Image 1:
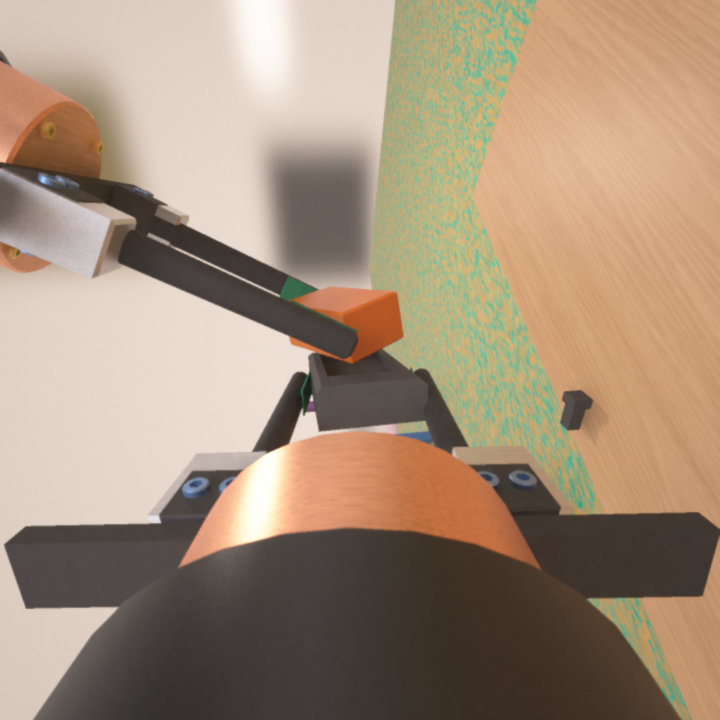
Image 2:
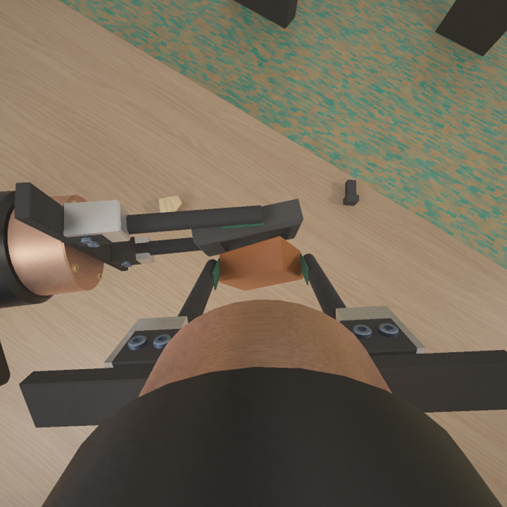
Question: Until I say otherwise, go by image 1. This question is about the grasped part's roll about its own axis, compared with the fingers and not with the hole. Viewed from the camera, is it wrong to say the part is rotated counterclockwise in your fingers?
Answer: No

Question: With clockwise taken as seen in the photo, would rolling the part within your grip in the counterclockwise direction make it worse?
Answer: Yes

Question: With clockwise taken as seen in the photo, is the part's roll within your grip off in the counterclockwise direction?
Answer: Yes

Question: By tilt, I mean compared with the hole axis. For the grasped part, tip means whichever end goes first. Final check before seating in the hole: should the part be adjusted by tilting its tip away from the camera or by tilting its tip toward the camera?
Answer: It should be adjusted by tilting its tip 11° toward the camera.

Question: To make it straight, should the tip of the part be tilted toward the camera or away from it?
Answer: The tip should be tilted 11° toward the camera.

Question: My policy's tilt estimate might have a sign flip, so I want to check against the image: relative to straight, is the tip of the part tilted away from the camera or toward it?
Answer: The tip is tilted away from the camera.

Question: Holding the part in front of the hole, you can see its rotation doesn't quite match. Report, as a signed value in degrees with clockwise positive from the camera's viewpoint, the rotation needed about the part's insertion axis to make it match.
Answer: +30 degrees

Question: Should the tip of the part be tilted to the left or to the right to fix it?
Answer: The tip should be tilted to the left.

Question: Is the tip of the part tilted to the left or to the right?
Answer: The tip is tilted to the right.

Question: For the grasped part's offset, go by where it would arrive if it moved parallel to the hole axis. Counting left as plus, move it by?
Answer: -4.4 mm
